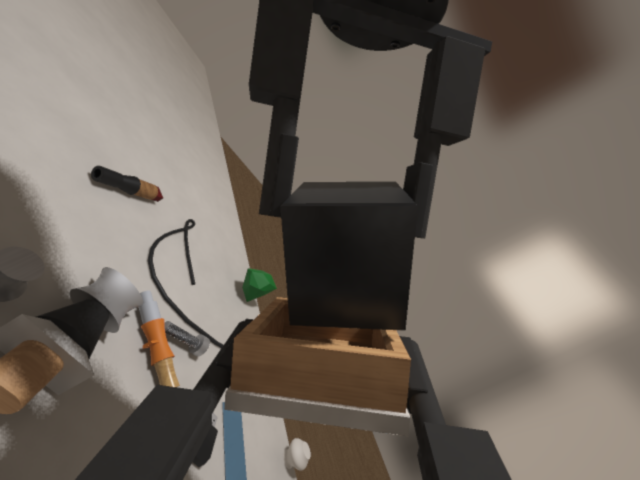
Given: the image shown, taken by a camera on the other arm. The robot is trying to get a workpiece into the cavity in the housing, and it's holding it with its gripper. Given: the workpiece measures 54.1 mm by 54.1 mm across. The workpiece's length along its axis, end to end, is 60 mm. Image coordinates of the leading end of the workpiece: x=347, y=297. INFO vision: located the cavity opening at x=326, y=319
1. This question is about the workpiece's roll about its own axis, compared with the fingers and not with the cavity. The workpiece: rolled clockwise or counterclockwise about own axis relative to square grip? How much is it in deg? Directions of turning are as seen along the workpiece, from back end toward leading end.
Clockwise, 14.7°
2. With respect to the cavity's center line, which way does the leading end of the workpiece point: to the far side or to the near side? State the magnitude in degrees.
Far side, 19.1°
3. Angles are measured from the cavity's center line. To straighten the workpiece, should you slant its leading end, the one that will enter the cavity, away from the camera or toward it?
toward
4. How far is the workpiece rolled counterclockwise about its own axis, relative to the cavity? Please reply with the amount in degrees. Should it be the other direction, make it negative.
-0.1
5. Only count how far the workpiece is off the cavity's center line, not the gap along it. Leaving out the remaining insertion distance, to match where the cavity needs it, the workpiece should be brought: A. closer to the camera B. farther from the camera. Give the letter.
A
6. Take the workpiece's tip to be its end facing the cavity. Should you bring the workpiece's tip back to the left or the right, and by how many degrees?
The left, 4.5°
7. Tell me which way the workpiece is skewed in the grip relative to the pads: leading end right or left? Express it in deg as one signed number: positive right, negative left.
12.8
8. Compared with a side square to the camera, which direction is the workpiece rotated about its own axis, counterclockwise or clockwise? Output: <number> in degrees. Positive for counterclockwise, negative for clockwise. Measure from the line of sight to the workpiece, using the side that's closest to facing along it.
-0.6
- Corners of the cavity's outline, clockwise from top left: x=285, y=300, x=374, y=310, x=388, y=348, x=257, y=332
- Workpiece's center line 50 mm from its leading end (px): x=347, y=211
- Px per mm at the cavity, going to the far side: 0.6
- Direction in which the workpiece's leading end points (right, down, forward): [0.03, 0.93, 0.35]
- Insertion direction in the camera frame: [-0.08, 1.00, 0.04]
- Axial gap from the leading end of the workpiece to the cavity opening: 12 mm
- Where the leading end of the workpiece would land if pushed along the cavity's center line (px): x=345, y=318
